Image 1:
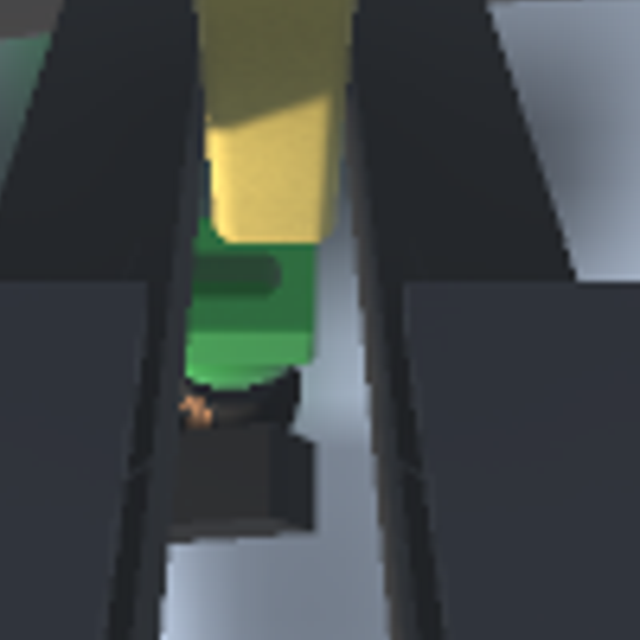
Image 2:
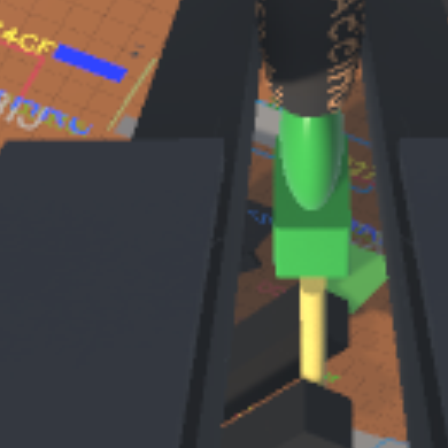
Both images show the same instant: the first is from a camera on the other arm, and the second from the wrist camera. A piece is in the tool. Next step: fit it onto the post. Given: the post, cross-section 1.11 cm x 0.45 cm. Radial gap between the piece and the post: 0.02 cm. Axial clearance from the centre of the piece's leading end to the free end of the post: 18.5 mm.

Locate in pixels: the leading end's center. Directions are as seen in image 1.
(225, 274)
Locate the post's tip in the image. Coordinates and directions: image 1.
(275, 219)
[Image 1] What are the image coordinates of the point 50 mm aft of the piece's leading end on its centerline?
(234, 387)
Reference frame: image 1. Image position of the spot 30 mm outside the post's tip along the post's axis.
(275, 304)
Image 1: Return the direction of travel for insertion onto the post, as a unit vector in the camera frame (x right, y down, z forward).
[0.00, -0.41, -0.91]
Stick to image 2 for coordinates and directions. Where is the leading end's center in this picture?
(312, 230)
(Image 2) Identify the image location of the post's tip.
(312, 268)
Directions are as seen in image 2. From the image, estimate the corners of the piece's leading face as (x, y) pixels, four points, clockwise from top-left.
(277, 184), (346, 184), (349, 278), (275, 278)
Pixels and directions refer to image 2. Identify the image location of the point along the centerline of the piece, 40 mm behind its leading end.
(310, 61)
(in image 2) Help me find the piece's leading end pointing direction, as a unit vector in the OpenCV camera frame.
[0.02, 0.76, 0.65]
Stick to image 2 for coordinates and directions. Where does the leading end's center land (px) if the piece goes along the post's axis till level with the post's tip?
(312, 292)
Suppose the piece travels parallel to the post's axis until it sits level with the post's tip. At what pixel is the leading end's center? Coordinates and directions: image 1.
(220, 219)
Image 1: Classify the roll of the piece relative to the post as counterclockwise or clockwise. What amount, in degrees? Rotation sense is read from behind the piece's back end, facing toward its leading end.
0 deg
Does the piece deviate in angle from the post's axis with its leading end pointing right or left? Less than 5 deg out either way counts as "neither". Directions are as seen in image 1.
neither
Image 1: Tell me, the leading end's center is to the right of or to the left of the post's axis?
left
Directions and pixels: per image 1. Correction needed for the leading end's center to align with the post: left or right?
right
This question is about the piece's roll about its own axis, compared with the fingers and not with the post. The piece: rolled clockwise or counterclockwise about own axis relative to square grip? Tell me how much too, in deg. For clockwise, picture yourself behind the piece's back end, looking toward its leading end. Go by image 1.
0 deg
